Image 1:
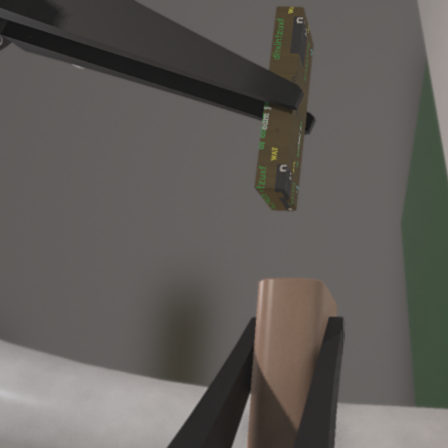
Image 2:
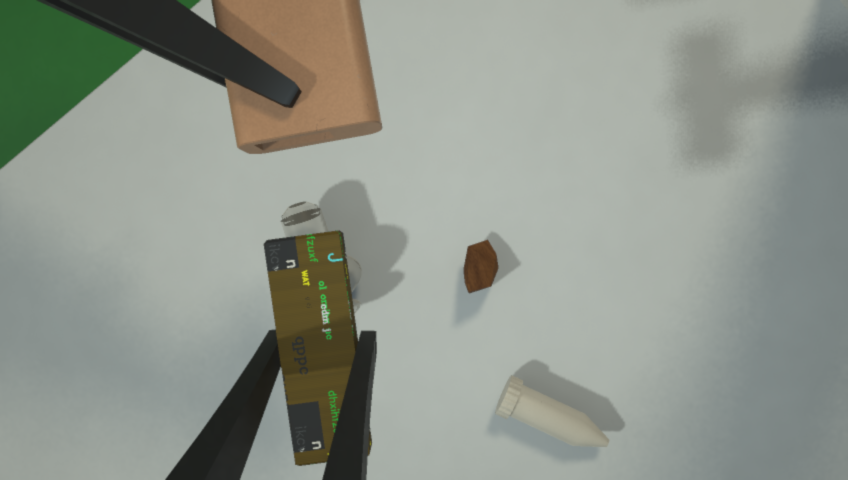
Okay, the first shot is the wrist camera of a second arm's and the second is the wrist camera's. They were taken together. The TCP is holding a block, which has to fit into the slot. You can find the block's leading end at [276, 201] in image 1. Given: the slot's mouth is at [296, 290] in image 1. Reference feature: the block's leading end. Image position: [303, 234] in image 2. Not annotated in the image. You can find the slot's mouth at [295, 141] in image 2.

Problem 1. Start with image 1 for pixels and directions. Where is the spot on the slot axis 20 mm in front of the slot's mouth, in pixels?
[299, 228]
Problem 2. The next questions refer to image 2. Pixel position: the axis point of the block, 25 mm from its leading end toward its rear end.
[315, 319]
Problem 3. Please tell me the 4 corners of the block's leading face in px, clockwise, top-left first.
[267, 239], [273, 238], [339, 230], [335, 230]
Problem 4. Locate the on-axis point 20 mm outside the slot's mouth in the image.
[306, 206]
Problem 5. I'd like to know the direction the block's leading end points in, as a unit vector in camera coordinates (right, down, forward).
[-0.13, -0.99, -0.04]
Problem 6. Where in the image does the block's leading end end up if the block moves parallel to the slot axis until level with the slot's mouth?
[286, 136]
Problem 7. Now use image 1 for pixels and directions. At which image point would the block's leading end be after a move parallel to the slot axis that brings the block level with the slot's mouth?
[270, 289]
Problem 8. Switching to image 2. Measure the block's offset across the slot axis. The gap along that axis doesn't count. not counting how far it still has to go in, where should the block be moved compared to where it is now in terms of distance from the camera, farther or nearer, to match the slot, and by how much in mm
farther, 7.6 mm
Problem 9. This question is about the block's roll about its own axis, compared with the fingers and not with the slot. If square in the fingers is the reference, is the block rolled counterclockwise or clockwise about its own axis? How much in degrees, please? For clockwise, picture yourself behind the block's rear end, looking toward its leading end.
1° clockwise
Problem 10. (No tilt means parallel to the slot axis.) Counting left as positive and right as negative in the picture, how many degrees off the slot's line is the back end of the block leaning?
2°
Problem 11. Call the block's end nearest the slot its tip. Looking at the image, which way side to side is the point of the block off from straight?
Right
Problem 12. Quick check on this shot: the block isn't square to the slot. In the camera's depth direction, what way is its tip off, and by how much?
Toward the camera, 3°
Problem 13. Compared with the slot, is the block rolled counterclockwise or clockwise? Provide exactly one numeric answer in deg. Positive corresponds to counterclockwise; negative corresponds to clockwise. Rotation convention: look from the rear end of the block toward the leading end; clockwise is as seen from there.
0
